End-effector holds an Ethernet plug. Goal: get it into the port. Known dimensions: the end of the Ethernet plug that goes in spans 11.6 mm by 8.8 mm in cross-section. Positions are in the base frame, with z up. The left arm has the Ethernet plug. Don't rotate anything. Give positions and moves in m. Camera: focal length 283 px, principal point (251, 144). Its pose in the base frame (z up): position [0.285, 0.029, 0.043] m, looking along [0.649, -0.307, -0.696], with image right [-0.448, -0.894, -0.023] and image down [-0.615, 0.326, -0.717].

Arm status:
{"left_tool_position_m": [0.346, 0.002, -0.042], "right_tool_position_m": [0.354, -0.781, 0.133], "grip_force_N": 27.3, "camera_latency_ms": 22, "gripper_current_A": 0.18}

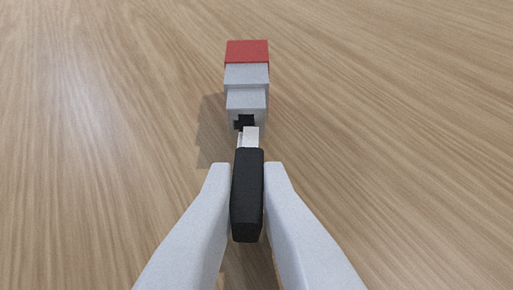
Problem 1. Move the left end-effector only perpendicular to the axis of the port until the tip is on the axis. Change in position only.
[0.001, 0.002, 0.005]
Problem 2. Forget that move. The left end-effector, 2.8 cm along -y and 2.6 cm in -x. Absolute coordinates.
[0.320, -0.026, -0.042]
